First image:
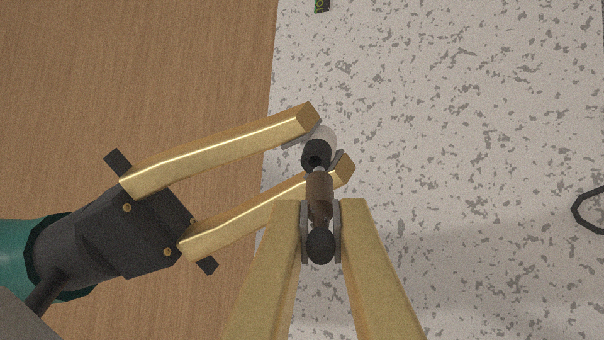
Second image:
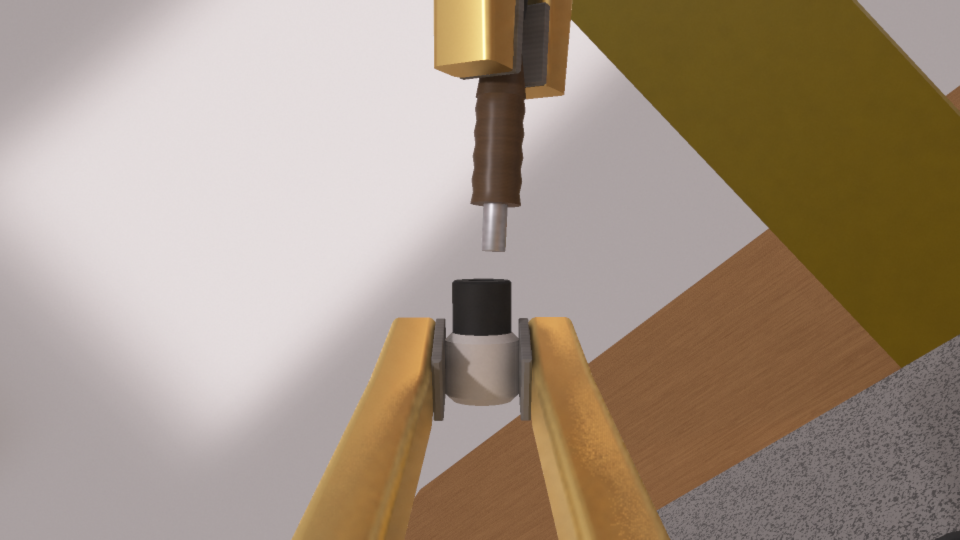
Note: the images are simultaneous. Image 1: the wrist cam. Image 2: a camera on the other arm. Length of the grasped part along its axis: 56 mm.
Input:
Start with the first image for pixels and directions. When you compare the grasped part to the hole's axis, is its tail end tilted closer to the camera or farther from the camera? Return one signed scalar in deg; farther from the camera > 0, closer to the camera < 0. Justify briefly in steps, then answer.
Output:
If it were straight, the grasped part would be seen about 26° from end-on
It's seen about 26° from end-on
Its tail end leans 26 - 26 = 0°
Final answer: 0

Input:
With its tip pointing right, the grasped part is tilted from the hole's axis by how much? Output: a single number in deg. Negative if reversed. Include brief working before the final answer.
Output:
Tip at (319, 171)
50 mm back along its center line: (320, 243)
If it were straight, that would be at (305, 243)
The difference has a component of 15.4 px right
At about 3.34 px/mm, that's 15.4 / 3.34 = 4.6 mm
Its tail end leans asin(4.6 / 50) = 5° that way, so its tip points left
Final answer: -5
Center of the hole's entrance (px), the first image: (315, 162)
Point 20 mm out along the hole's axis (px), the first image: (310, 185)
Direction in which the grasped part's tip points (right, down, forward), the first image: [0.02, -0.43, 0.90]
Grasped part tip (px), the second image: (493, 251)
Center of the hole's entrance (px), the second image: (481, 280)
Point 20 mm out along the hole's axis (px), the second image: (481, 179)
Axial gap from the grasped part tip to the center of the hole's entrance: 5.8 mm
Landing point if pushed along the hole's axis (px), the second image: (493, 280)
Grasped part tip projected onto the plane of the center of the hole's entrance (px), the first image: (320, 165)
